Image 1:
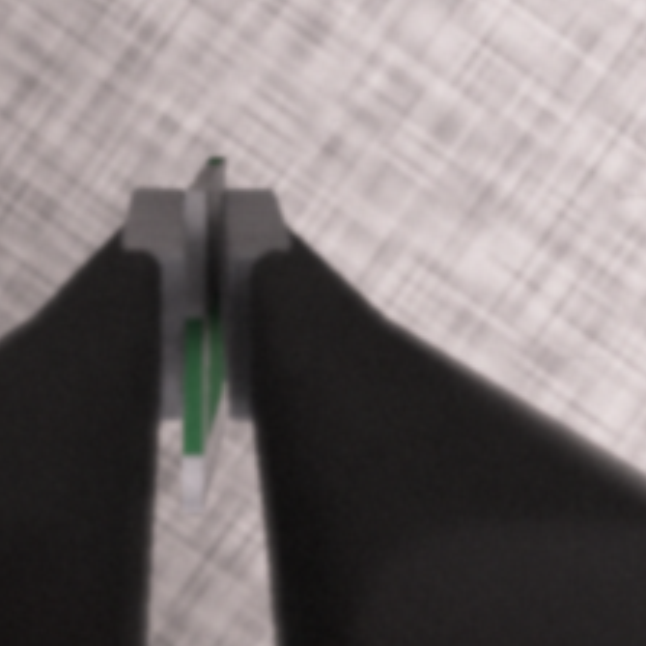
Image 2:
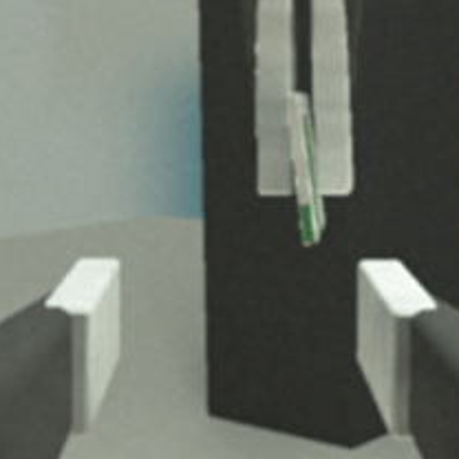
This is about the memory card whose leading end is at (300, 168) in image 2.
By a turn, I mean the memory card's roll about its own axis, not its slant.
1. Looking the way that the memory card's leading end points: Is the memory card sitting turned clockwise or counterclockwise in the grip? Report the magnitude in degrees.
6 degrees clockwise
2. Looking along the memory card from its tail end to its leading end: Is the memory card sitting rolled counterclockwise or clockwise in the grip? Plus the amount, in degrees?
6 degrees clockwise
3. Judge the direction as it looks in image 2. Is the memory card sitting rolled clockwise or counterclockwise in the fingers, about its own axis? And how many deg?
6 degrees counterclockwise
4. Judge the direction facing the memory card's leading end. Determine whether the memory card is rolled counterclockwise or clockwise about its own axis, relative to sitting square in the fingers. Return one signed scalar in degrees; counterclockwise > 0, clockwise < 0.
6
